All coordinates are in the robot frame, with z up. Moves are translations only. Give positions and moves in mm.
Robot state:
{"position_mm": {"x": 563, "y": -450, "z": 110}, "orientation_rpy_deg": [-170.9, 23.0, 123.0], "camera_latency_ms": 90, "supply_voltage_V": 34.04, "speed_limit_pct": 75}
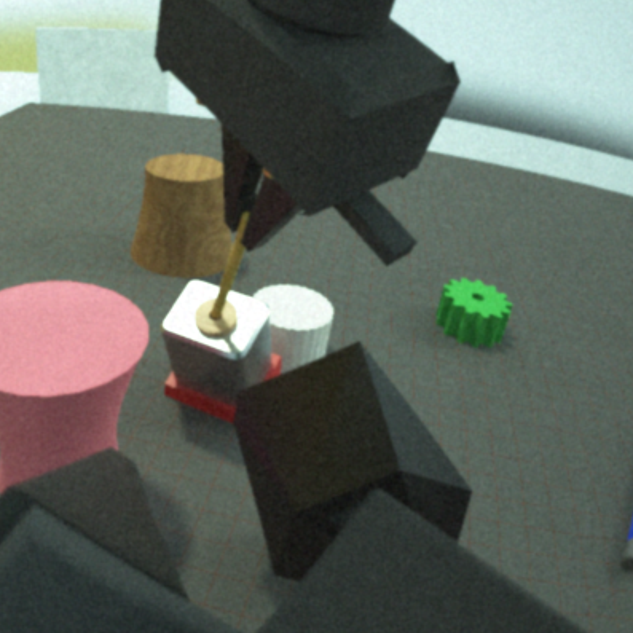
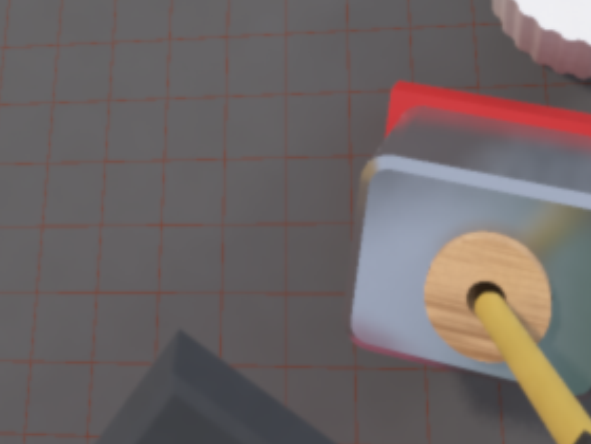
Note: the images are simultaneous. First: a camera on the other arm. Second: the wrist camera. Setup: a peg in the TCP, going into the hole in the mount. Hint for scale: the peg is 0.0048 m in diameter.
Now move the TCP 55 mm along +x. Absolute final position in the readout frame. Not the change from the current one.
{"x": 618, "y": -450, "z": 110}
